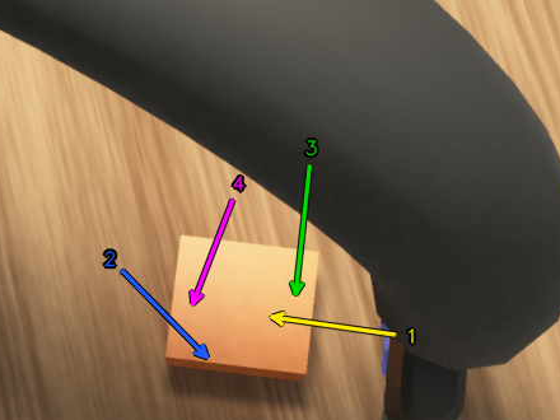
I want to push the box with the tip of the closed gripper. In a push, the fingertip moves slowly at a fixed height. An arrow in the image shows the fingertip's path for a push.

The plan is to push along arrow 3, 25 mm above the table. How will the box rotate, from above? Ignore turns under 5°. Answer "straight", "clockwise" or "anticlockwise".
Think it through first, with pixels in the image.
The push goes from (309, 166) to (295, 293).
In the image, it goes mostly down.
The center of mass is at (241, 309).
The push's line passes right of the center of mass.
Pushing down, right of the center of mass, turns it clockwise.
Answer: clockwise
